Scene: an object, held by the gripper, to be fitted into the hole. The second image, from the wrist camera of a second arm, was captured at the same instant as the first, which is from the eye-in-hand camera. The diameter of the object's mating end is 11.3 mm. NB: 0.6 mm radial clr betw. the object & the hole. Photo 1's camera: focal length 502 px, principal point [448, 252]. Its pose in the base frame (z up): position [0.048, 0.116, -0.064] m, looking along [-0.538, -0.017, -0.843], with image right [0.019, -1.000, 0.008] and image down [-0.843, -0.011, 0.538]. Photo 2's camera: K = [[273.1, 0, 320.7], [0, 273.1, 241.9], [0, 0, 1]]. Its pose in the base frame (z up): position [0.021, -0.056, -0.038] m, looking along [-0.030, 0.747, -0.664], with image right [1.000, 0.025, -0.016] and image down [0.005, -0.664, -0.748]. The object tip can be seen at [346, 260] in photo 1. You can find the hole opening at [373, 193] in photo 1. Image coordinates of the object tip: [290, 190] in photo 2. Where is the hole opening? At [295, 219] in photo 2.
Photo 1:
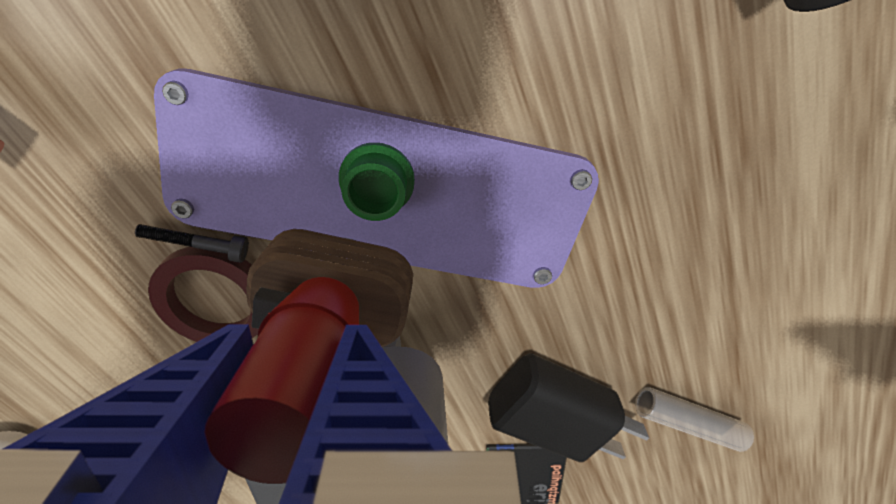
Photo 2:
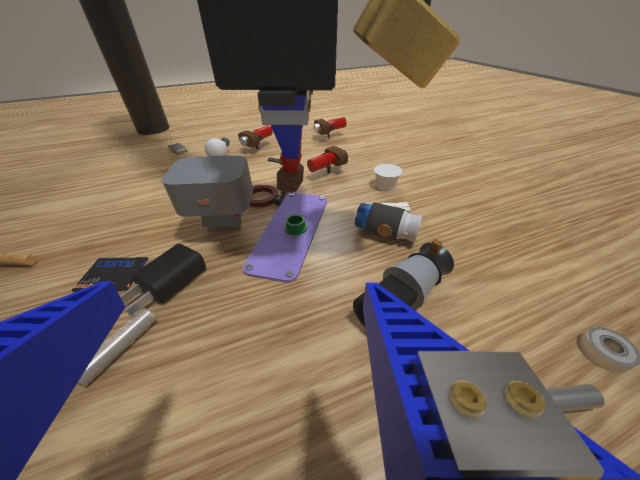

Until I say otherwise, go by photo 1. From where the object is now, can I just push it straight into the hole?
Not yet. Tilt the object's rear end 4 degrees to the right and 6 degrees further from the camera, pivoting on its tip. Shift the object 2 mm to the right and 3 mm nearer to the camera. Then push it straight in.

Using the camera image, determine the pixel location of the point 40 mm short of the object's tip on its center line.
[287, 391]

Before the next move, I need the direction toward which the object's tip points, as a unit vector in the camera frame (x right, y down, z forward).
[0.02, -0.44, 0.90]

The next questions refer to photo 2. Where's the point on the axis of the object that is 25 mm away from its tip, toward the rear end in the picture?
[290, 160]

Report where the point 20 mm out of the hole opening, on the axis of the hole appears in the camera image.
[293, 200]

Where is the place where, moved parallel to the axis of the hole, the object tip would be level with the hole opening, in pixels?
[292, 218]

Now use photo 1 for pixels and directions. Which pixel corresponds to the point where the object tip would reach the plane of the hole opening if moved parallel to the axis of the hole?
[364, 200]

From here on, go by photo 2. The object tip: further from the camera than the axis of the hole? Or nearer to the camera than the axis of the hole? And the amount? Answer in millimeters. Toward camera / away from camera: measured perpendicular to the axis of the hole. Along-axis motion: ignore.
further, 3 mm

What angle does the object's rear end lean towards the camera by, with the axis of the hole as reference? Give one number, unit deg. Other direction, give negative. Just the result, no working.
-1

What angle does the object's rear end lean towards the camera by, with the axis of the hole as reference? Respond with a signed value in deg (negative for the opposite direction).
-1
